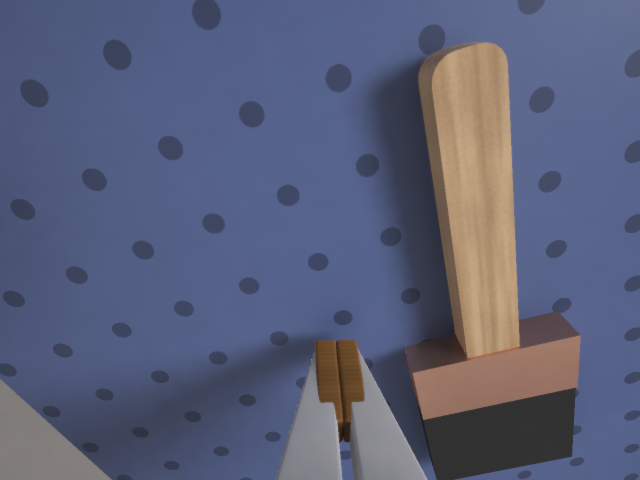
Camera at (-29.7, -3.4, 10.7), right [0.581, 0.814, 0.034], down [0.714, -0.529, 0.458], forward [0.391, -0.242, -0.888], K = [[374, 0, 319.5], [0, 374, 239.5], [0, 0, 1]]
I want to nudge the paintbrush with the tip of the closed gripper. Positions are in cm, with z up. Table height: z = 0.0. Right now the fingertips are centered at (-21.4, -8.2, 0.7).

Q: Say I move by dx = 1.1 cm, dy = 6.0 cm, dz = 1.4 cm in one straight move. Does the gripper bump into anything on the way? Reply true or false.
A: false

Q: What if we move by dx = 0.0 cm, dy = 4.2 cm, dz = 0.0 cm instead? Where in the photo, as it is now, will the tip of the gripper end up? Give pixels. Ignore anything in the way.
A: (439, 291)
